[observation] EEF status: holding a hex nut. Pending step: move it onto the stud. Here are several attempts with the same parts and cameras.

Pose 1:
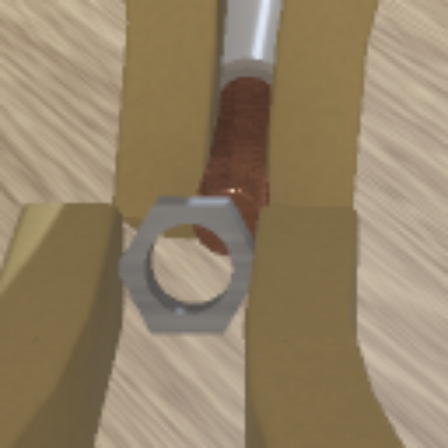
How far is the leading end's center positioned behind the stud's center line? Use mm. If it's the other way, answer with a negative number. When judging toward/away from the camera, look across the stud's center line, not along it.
1
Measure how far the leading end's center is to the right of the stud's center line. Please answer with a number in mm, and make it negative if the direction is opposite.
-2
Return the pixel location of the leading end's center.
(194, 259)

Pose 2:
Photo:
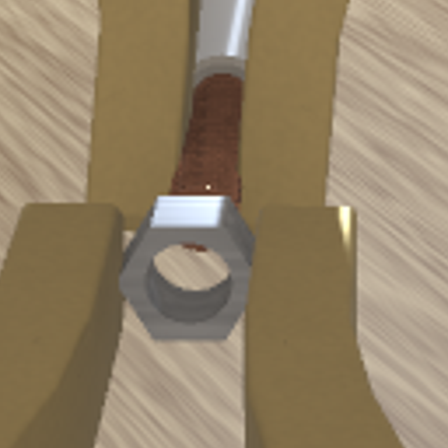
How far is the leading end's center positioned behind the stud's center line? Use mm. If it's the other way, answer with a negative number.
0
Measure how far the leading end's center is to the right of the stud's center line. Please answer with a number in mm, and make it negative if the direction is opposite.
0
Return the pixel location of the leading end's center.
(194, 251)

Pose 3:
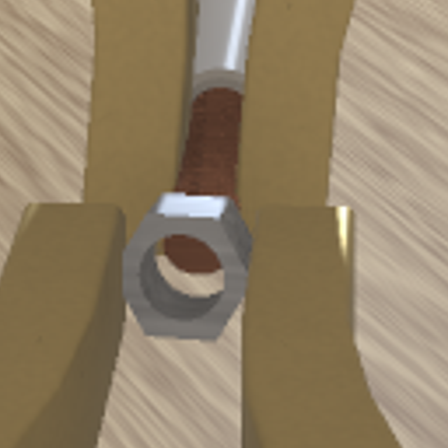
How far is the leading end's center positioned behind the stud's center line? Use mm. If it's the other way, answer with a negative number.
0
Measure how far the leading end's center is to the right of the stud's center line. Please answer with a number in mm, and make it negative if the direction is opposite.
0
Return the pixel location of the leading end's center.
(196, 254)

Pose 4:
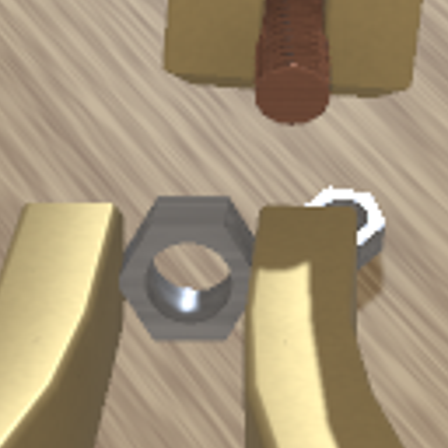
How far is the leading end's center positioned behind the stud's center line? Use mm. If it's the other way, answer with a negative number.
14
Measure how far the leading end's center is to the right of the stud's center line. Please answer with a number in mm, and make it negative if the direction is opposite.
-7
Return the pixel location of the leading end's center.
(194, 251)

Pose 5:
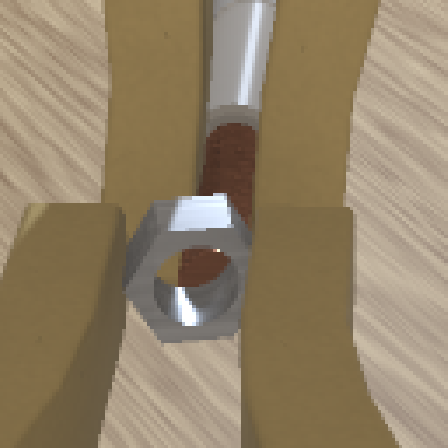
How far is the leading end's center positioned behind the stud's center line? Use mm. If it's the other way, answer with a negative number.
-4
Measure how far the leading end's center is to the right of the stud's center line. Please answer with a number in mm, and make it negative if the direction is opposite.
-2
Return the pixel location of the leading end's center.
(190, 250)

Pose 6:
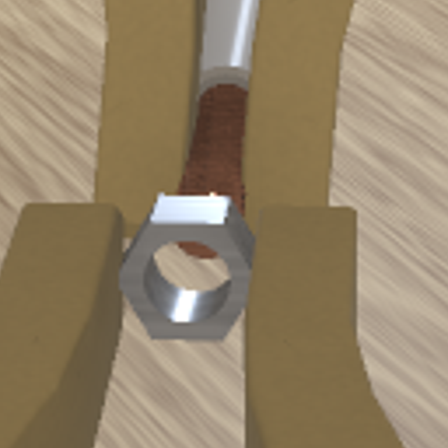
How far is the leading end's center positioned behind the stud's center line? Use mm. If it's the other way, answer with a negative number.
-2
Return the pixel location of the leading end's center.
(196, 252)

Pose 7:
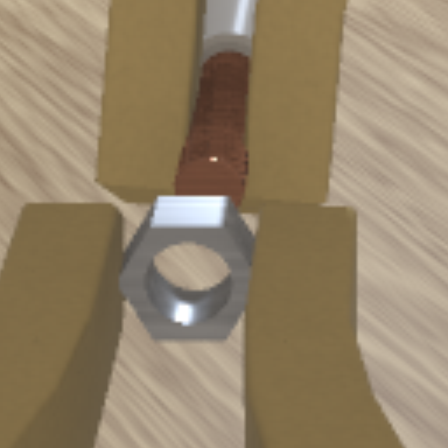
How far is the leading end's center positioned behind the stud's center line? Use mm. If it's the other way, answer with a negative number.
0
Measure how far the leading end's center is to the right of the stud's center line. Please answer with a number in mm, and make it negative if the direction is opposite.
0
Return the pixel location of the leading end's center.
(194, 251)

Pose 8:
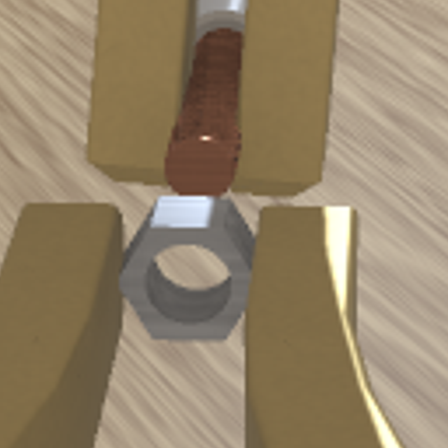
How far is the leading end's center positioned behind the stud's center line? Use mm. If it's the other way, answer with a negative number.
3
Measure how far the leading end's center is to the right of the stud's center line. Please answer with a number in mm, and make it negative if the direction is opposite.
1
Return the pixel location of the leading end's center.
(196, 250)
